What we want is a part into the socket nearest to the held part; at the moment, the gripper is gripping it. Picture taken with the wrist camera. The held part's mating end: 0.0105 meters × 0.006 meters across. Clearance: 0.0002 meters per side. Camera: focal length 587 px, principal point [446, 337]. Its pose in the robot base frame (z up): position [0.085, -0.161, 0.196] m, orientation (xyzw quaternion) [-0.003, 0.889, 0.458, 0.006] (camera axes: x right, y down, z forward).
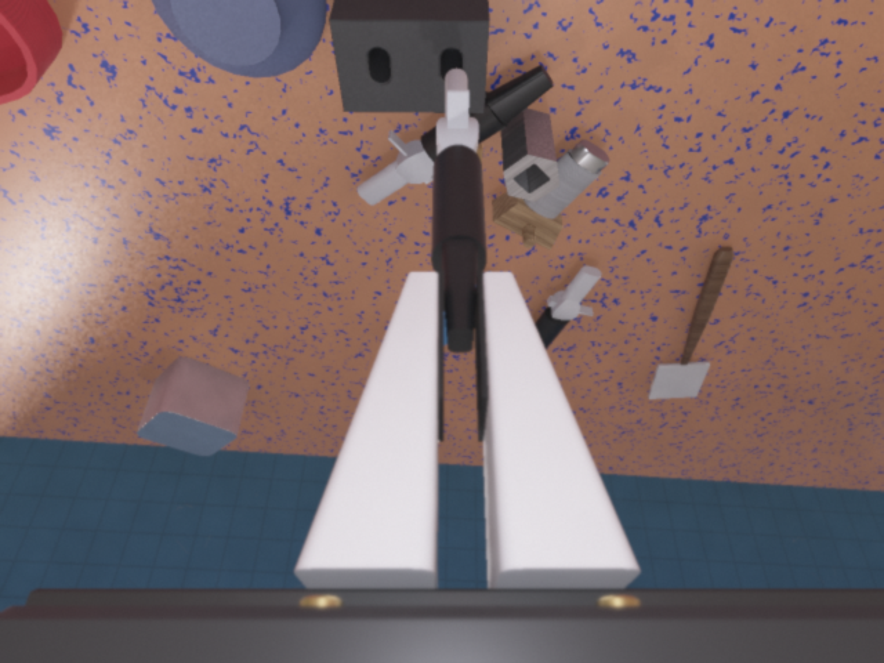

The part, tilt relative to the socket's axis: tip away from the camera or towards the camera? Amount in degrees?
0°
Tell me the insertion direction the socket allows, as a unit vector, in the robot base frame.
[0.00, 0.00, -1.00]
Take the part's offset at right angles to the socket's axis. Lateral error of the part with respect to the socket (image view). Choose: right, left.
Right
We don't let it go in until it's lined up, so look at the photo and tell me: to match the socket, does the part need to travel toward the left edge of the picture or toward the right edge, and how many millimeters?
Toward the left edge, 1.4 mm
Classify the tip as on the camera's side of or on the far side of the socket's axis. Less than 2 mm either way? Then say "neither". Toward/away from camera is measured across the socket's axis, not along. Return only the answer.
neither
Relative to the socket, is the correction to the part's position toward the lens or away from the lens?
Away from the lens
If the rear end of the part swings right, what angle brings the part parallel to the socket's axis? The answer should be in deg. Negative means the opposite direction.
-1
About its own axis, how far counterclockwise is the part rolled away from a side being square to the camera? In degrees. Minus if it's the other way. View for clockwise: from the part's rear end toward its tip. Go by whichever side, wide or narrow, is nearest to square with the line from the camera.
-2
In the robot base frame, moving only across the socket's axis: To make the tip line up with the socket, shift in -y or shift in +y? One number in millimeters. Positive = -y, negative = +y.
-1.5
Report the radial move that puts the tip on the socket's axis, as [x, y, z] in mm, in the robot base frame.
[1.4, 1.5, 0.0]
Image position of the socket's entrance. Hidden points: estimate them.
[451, 67]
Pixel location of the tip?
[456, 85]
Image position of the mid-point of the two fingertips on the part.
[459, 297]
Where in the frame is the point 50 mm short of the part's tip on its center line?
[458, 209]
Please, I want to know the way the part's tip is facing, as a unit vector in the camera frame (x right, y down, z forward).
[0.00, -0.81, 0.58]
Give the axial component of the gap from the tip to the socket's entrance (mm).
11.8 mm
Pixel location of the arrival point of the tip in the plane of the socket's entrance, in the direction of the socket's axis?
[456, 62]
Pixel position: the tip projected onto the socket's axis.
[451, 90]
